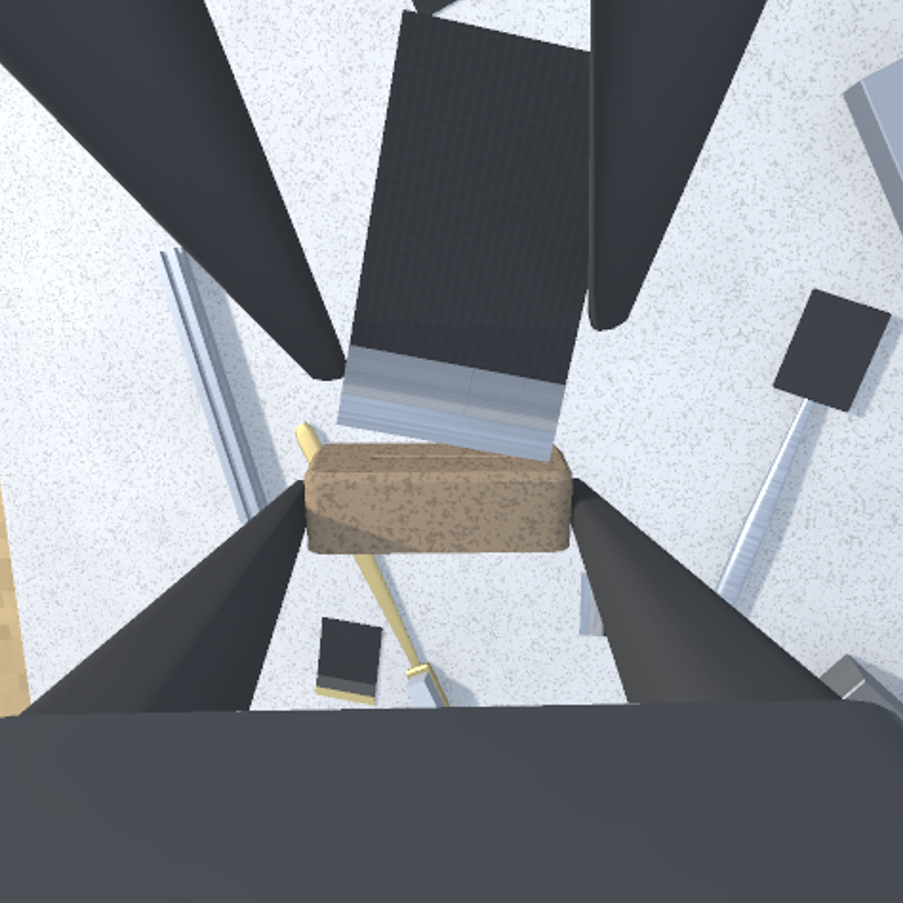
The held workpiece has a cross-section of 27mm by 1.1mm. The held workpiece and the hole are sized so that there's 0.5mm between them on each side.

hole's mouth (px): [443, 457]
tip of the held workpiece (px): [443, 442]
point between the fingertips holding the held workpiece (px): [467, 343]
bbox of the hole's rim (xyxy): [372, 455, 514, 459]
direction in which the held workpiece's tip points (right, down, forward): [-0.19, 0.96, 0.23]
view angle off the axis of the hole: 72°
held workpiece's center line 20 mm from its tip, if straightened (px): [443, 281]
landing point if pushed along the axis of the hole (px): [444, 589]

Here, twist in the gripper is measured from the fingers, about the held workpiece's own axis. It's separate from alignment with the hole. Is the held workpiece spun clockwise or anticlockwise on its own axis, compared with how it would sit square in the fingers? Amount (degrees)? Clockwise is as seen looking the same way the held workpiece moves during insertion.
1° anticlockwise

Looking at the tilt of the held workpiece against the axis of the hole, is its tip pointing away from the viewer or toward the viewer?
toward

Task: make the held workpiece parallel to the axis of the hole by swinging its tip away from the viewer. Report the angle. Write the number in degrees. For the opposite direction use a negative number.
4

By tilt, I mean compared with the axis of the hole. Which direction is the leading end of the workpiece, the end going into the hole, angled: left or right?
left

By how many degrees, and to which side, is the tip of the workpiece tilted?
11° to the left

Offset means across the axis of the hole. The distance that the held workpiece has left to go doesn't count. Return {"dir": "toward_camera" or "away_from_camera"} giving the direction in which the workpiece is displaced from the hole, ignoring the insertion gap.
{"dir": "toward_camera"}

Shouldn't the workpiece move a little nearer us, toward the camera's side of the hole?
No

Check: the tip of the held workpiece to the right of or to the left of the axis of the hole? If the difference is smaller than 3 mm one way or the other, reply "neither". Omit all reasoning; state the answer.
neither
